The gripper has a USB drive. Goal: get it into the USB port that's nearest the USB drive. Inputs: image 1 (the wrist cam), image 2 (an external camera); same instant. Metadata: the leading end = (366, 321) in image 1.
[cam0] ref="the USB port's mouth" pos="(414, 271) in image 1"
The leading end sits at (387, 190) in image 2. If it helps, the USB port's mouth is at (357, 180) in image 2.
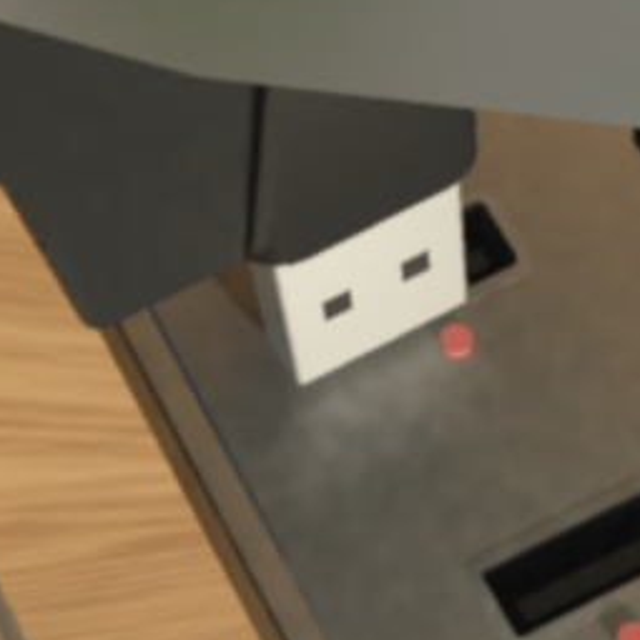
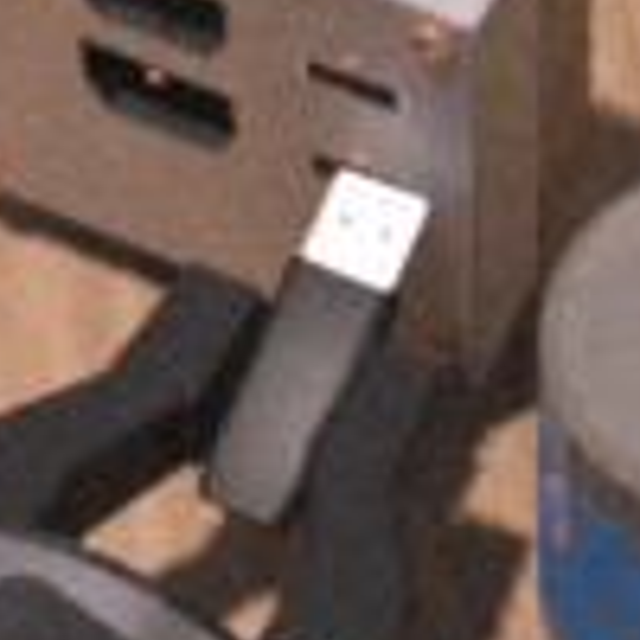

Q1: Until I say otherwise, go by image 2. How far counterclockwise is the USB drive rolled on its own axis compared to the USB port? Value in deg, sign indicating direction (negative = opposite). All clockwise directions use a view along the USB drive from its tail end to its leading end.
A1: +1
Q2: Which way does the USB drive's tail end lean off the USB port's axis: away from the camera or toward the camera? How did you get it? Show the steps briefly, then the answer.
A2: If it were straight, the USB drive would be seen about 62° from end-on
It's seen about 80° from end-on
Its tail end leans 80 - 62 = 18° away from the camera, so its leading end points toward the camera
So: Away
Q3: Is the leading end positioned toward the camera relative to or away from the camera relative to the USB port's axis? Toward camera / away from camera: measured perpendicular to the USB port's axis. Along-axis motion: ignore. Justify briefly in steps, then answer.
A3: Image 2: leading end at (387, 190), USB port at (357, 180)
Image 1: leading end at (366, 321), USB port at (414, 271)
Let g be the gap along the axis, d the offset away from image 2's camera, and s the offset to the right in image 2
s ≈ 3.8 mm
In image 2 it looks -0.8 mm out along the axis: 0.88 g + 0.47 d = -0.8
In image 1 it looks -3.7 mm out along the axis: 0.43 g + 0.83 d - 0.37 s = -3.7
Solving: g = 0.8 mm, d = -3.2 mm
So: Toward
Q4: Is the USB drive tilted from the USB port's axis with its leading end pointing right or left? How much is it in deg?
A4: Left, 6 degrees
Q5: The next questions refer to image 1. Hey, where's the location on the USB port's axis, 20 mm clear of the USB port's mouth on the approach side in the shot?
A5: (452, 109)
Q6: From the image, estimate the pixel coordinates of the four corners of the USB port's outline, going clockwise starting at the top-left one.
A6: (307, 280), (481, 197), (521, 262), (345, 347)
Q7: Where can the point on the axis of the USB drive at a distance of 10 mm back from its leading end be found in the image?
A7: (350, 212)
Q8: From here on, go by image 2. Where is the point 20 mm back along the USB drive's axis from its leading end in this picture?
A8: (322, 336)
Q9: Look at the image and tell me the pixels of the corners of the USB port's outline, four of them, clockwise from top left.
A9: (311, 150), (403, 187), (404, 210), (313, 173)
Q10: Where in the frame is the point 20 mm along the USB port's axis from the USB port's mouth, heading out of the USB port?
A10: (285, 305)
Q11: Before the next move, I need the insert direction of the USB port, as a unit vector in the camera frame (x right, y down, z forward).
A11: [0.45, -0.78, 0.43]
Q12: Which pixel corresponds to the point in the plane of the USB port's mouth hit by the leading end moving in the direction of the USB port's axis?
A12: (390, 185)
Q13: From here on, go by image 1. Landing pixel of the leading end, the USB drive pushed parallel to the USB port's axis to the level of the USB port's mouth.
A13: (366, 326)
